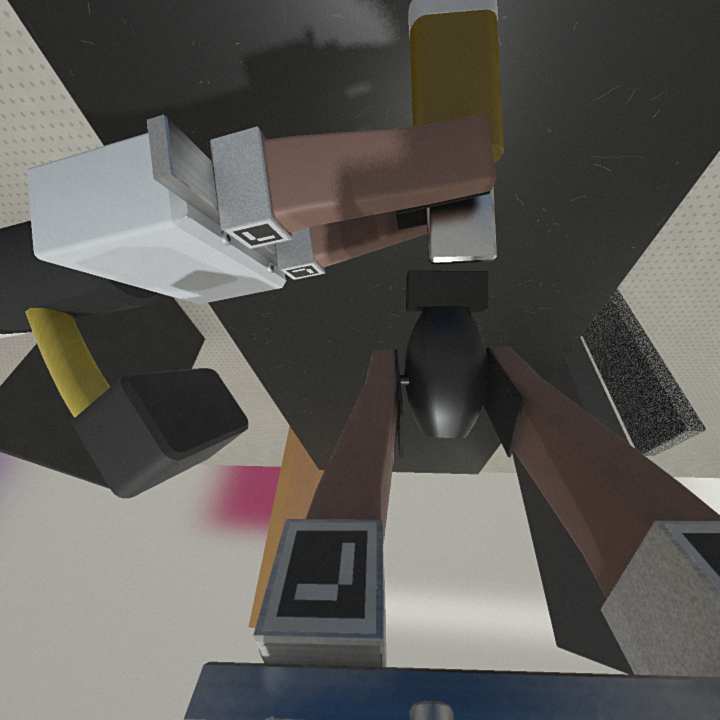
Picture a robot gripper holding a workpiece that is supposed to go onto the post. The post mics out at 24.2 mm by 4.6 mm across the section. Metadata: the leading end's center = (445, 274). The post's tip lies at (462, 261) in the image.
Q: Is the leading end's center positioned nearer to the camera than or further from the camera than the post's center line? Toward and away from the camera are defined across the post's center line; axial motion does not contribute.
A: further
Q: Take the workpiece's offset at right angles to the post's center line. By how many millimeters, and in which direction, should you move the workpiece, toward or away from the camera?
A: 5.4 mm toward the camera
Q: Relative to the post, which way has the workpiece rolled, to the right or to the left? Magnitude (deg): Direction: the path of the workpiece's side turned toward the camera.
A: 0°
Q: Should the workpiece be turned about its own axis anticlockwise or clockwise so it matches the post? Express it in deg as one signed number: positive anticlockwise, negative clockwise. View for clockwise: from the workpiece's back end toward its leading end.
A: 0
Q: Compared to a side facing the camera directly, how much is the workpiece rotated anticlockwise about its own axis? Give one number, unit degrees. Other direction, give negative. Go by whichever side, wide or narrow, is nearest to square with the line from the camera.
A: -11
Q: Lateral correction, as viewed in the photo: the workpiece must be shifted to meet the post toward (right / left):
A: Right
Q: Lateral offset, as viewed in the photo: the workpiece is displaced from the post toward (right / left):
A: Left
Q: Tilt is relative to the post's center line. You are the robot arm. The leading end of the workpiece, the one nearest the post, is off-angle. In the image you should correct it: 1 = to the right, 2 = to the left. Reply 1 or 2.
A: 2
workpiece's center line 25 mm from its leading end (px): (444, 339)
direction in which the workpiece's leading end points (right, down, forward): [0.03, -1.00, 0.05]
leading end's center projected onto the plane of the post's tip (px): (445, 268)
